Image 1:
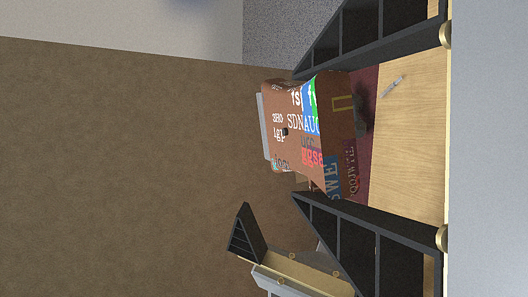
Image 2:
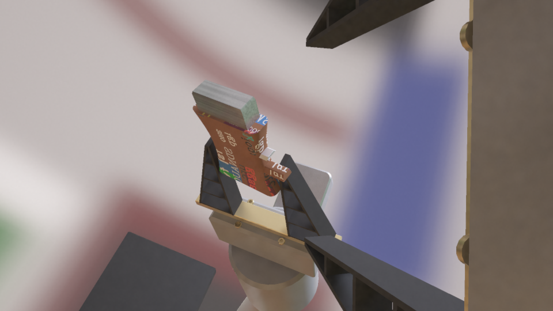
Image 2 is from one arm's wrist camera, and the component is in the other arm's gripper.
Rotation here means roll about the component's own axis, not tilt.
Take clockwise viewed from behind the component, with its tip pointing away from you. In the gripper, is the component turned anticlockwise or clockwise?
Anticlockwise
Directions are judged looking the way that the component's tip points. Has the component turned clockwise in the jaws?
No
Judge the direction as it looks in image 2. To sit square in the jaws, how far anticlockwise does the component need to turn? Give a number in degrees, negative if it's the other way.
10
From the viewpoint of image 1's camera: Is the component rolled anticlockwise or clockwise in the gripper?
Anticlockwise
